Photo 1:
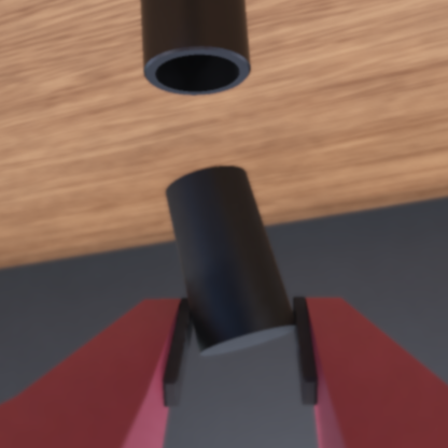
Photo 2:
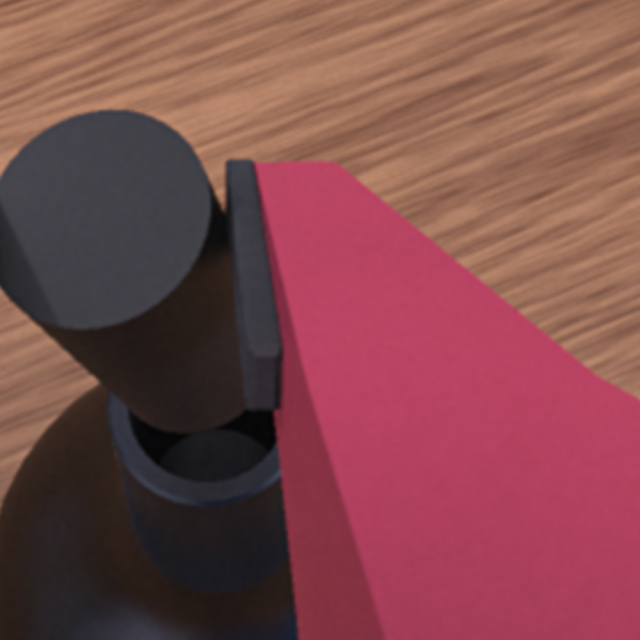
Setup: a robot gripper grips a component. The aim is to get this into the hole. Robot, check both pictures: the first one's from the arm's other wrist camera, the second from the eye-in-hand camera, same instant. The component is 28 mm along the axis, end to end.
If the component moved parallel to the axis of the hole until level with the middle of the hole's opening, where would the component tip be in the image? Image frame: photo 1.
[198, 64]
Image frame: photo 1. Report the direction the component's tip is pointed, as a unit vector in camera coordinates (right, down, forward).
[-0.27, -0.92, 0.28]
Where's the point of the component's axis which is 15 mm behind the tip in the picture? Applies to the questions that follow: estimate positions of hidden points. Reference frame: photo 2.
[144, 282]
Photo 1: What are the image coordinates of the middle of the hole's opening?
[197, 74]
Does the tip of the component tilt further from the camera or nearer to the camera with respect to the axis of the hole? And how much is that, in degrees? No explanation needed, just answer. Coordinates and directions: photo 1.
5° further
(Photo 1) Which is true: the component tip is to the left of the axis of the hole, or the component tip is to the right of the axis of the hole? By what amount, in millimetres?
0.3 mm right
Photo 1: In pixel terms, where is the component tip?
[206, 183]
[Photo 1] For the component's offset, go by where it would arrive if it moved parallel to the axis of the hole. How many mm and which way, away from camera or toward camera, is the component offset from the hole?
4.1 mm toward the camera.
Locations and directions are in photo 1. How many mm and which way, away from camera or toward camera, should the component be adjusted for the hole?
4.1 mm away from the camera.
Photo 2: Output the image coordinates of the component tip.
[191, 347]
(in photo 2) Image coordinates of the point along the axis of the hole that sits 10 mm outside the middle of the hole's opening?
[203, 361]
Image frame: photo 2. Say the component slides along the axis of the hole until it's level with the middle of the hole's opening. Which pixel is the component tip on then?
[203, 443]
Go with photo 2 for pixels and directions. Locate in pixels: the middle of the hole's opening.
[207, 402]
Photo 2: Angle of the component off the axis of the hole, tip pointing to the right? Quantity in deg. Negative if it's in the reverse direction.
11
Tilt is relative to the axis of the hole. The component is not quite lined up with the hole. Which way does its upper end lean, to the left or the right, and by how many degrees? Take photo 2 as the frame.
To the left, 11°
